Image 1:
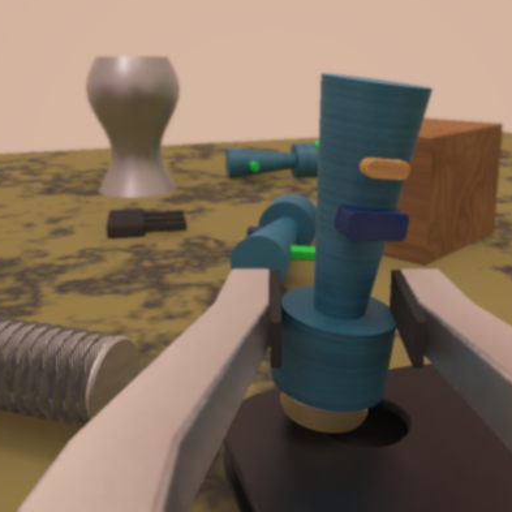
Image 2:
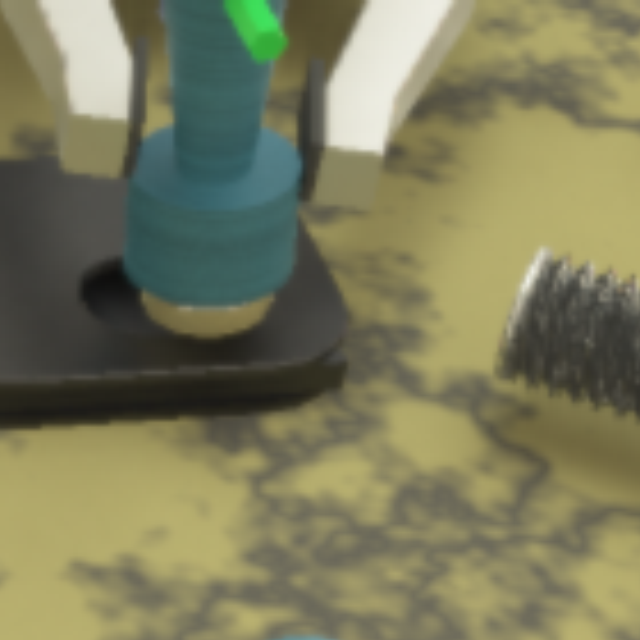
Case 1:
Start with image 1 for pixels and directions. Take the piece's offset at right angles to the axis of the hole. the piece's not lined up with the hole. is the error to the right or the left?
to the left
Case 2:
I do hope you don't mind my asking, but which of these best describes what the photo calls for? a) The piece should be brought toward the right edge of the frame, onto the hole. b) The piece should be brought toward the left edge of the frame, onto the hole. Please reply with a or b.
a
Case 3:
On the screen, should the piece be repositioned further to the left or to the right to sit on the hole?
It should be repositioned further to the right.
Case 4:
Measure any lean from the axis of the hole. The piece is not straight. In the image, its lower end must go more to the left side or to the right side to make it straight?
right
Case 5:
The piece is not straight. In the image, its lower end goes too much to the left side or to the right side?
left
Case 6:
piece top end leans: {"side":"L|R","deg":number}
{"side":"R","deg":7}
